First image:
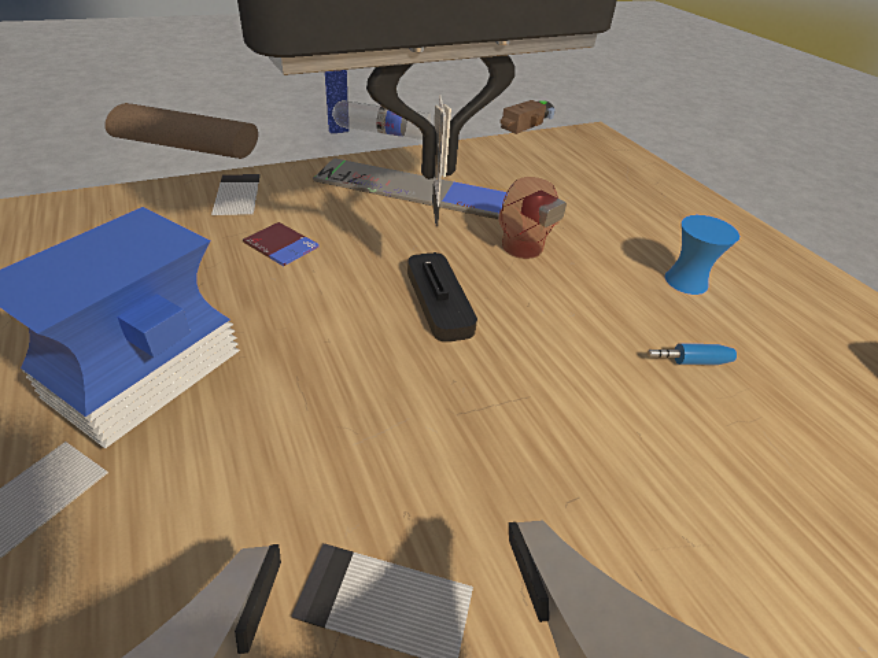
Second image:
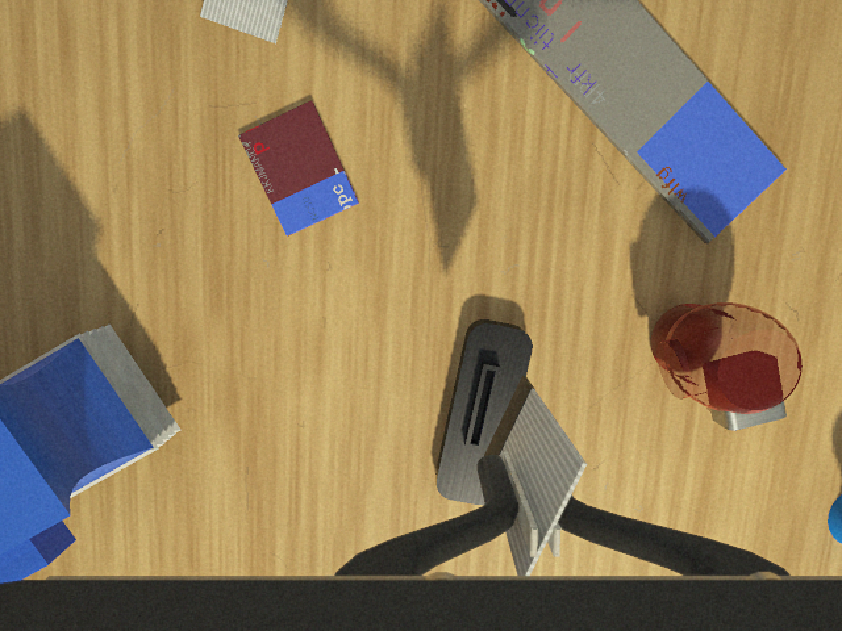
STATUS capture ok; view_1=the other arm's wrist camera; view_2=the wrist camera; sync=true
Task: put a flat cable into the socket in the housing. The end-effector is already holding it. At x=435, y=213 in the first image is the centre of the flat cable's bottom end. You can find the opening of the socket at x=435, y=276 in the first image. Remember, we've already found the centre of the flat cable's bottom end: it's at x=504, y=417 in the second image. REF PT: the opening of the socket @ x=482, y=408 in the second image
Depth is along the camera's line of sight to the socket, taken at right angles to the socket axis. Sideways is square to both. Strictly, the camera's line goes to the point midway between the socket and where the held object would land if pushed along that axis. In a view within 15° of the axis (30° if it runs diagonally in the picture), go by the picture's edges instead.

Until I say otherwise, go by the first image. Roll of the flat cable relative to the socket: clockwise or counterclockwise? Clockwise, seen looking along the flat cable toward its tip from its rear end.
clockwise

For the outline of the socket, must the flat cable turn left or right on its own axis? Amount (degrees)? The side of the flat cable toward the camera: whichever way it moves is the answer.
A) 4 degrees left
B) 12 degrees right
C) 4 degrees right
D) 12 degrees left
B

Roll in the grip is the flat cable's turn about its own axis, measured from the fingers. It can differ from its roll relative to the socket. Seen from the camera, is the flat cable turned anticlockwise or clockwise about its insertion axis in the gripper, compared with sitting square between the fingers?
Clockwise

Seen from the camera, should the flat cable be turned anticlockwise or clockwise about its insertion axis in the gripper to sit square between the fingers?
Anticlockwise

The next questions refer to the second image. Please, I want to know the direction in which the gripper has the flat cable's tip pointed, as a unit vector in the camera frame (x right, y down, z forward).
[0.00, -0.16, 0.99]

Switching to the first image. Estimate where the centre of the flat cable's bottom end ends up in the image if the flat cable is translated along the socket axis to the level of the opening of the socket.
x=431, y=266

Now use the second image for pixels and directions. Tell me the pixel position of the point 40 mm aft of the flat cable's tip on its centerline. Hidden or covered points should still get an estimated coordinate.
x=542, y=501

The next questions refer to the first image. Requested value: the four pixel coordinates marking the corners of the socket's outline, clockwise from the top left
x=426, y=262, x=430, y=261, x=444, y=290, x=440, y=291

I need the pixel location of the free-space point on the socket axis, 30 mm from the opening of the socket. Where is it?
x=439, y=220

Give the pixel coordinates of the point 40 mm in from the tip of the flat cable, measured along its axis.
x=441, y=124

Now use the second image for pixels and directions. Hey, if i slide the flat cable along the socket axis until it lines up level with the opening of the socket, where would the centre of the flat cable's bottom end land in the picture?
x=489, y=382

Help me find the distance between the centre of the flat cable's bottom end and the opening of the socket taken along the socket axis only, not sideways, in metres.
0.029 m

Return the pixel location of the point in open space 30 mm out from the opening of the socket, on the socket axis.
x=496, y=449

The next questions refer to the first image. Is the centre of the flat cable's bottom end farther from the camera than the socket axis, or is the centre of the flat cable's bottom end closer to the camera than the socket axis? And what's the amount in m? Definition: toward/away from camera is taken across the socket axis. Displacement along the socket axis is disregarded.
farther, 0.008 m

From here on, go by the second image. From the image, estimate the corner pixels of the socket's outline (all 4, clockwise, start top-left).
x=487, y=370, x=494, y=371, x=477, y=444, x=471, y=443

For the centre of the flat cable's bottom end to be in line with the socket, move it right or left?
left
